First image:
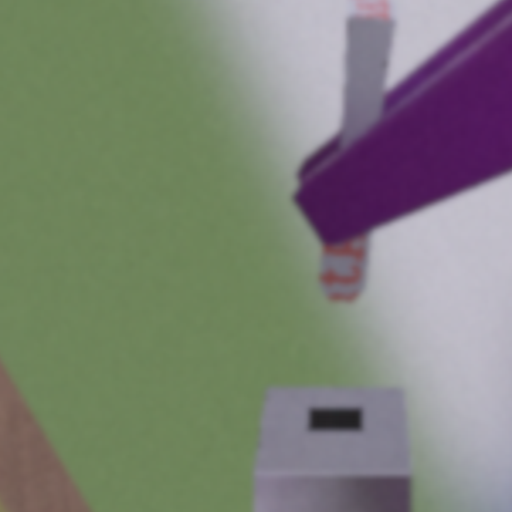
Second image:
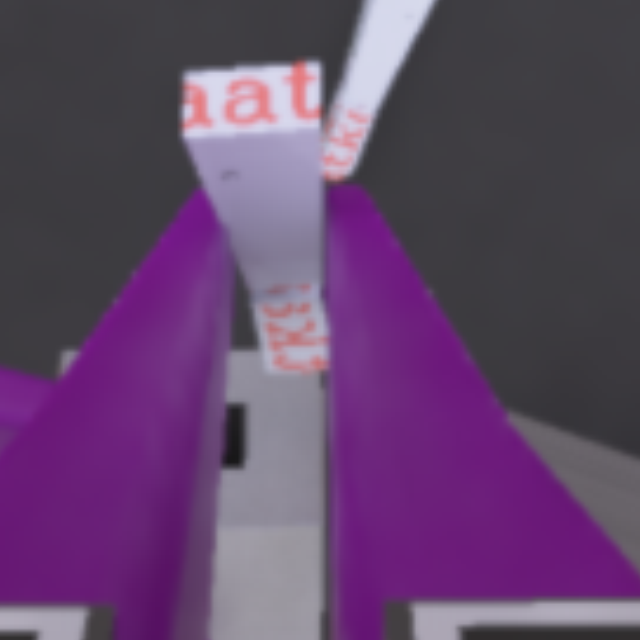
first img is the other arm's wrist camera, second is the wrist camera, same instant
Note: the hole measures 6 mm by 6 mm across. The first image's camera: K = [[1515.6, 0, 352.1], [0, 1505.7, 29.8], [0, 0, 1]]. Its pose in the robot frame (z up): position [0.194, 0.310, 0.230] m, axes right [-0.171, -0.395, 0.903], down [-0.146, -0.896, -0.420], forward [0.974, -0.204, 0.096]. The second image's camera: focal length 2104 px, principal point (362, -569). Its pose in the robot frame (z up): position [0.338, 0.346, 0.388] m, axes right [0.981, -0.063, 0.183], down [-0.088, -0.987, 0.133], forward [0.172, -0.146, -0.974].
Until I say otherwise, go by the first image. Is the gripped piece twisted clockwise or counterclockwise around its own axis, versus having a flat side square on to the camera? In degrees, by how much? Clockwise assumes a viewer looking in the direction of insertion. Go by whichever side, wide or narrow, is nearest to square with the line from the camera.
Hard to tell from this view: probably between 7° clockwise and 27° counterclockwise. I'd look again from closer, or from another side.
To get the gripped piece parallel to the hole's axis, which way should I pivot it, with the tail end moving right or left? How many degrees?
6° left
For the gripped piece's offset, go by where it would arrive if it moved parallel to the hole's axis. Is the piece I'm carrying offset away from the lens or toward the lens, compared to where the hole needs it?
It's offset away from the lens.
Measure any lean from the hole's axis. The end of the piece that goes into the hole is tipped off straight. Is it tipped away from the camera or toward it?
away
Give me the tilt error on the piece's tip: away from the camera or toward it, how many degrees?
Away from the camera, 6°
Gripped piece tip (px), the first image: (340, 296)
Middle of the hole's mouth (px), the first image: (335, 419)
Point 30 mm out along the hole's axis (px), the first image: (335, 150)
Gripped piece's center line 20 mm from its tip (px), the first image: (358, 129)
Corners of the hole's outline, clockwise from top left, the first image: (308, 408), (363, 408), (363, 430), (307, 430)
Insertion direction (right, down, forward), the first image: [0.00, 0.99, 0.15]
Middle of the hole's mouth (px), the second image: (210, 436)
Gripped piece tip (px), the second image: (303, 355)
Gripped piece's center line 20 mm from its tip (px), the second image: (275, 213)
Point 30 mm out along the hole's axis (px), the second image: (201, 195)
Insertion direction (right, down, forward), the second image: [-0.02, 0.85, 0.52]
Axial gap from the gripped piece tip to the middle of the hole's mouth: 11.3 mm
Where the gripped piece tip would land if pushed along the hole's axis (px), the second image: (303, 440)
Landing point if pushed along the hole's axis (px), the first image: (340, 391)
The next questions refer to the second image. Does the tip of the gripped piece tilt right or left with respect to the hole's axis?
Right
